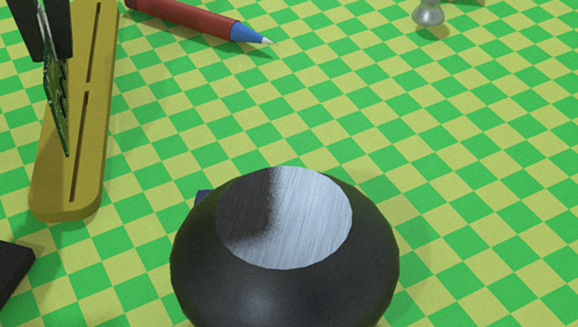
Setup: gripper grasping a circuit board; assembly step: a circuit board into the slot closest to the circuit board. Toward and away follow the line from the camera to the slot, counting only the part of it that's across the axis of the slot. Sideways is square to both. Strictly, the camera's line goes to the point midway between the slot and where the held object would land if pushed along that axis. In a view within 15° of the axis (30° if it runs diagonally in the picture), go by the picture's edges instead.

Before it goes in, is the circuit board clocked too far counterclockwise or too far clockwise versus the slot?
counterclockwise
